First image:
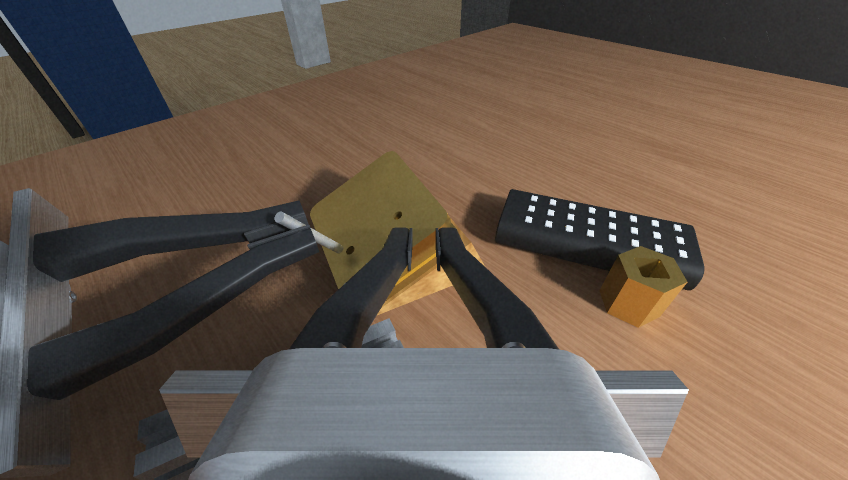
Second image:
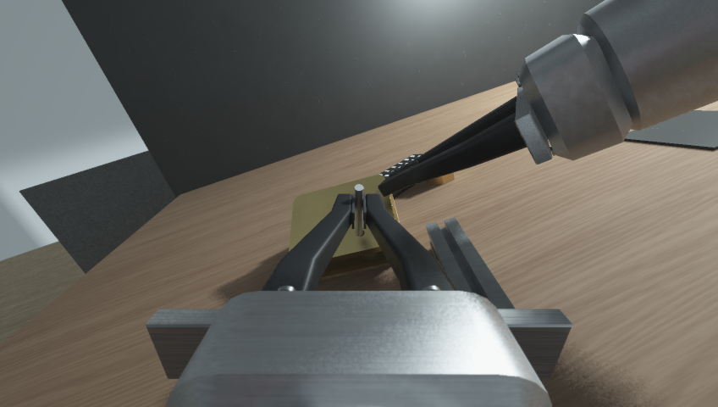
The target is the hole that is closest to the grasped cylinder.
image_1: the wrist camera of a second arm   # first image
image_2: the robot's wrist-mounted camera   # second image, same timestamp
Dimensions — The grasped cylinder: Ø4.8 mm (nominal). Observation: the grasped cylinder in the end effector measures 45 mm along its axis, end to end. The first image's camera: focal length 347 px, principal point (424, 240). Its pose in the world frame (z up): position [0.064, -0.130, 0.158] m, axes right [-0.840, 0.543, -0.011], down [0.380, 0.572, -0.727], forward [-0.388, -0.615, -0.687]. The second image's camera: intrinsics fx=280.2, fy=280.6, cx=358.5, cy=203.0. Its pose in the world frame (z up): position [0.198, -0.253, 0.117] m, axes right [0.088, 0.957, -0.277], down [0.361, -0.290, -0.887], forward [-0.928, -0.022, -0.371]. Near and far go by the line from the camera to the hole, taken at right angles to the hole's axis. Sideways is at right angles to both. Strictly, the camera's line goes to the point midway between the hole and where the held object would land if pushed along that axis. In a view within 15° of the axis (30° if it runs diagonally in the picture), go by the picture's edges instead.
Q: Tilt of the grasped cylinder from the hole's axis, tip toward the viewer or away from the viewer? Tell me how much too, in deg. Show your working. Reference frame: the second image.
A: Tip at (358, 233)
30 mm back along its center line: (358, 205)
If it were straight, that would be at (345, 205)
The difference has a component of 4.7 px toward the viewer
At about 1.25 px/mm, that's 4.7 / 1.25 = 3.8 mm
Its tail end leans asin(3.8 / 30) = 7° that way, so its tip points away from the viewer
=> away, 7°

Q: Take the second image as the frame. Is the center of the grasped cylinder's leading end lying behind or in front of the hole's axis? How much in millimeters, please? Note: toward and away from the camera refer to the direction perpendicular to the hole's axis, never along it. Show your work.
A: The second image: tip at (358, 233), hole at (360, 233)
The first image: tip at (339, 249), hole at (350, 250)
Let g be the gap along the axis, d the offset away from the second image's camera, and s the offset to the right in the second image
s ≈ -1.2 mm
In the second image it looks 0.4 mm out along the axis: 0.61 g + 0.79 d = 0.4
In the first image it looks 3.3 mm across the axis (down is positive): -1.0 d + 0.01 s = 3.3
Solving: g = 4.9 mm, d = -3.3 mm
=> in front, 3.3 mm

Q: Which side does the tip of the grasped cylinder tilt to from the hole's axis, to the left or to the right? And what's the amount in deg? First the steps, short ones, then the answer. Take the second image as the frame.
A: Tip at (358, 233)
30 mm back along its center line: (358, 205)
If it were straight, that would be at (345, 205)
The difference has a component of 12.0 px to the right
At about 1.71 px/mm, that's 12.0 / 1.71 = 7.0 mm
Its tail end leans asin(7.0 / 30) = 13° that way, so its tip points to the left
=> left, 13°
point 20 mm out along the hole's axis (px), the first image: (327, 229)
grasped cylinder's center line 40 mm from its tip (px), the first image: (288, 221)
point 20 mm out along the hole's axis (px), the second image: (352, 215)
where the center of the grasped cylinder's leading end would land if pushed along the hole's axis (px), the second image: (360, 237)
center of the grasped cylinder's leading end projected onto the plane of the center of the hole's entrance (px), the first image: (344, 253)

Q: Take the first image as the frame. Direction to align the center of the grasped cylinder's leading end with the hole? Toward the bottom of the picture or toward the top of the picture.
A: up
